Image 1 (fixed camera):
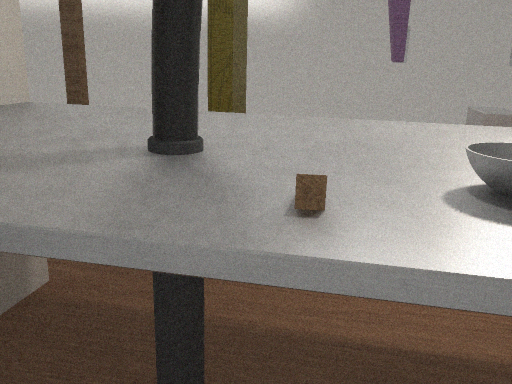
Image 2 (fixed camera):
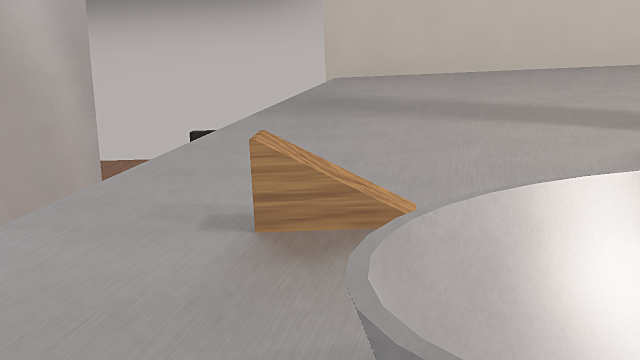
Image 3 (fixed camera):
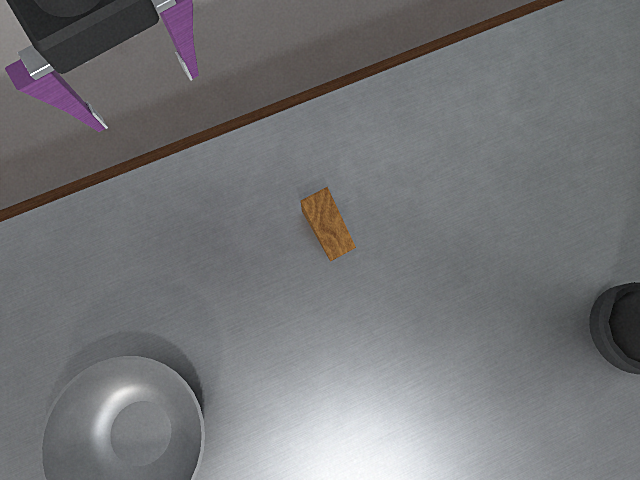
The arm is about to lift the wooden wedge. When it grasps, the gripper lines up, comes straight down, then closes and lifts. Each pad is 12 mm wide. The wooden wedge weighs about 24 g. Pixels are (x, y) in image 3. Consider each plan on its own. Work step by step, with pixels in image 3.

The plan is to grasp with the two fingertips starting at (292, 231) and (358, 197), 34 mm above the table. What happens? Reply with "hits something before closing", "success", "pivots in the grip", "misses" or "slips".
Way in: clear.
Between the pads: nothing. They close 6 mm short of it.
Answer: misses

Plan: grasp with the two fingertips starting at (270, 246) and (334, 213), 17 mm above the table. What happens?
Way in: a finger hits the wooden wedge at (333, 205).
Answer: A finger hits the wooden wedge on the way in.
